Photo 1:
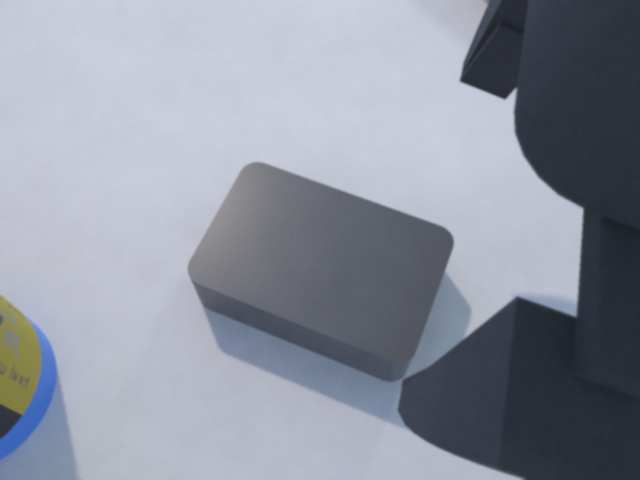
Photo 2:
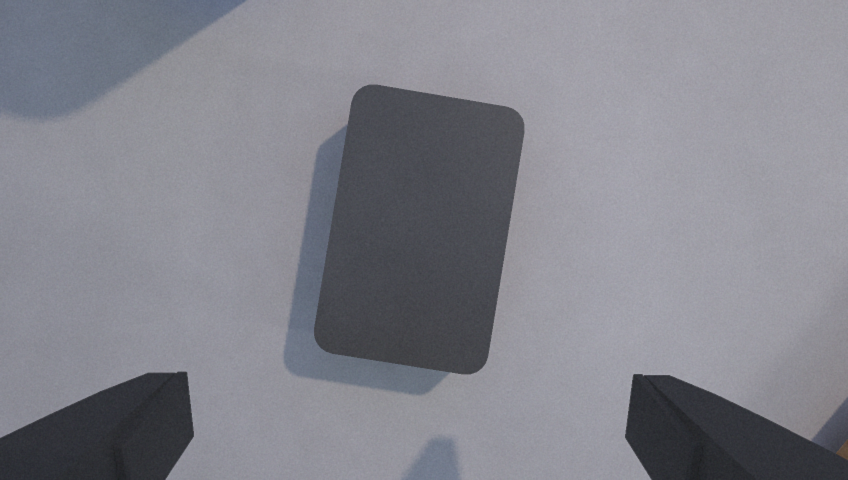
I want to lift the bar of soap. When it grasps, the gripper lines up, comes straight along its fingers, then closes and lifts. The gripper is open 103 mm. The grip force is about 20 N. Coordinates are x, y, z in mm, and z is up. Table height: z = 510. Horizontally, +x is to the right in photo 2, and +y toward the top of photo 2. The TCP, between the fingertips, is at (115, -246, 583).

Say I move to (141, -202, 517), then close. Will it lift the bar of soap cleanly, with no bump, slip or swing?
No.

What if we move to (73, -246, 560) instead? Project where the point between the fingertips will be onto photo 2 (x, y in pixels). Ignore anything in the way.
(263, 379)

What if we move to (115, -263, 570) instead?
(411, 454)

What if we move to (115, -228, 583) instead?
(411, 329)

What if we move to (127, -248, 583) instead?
(461, 412)

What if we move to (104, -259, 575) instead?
(369, 447)
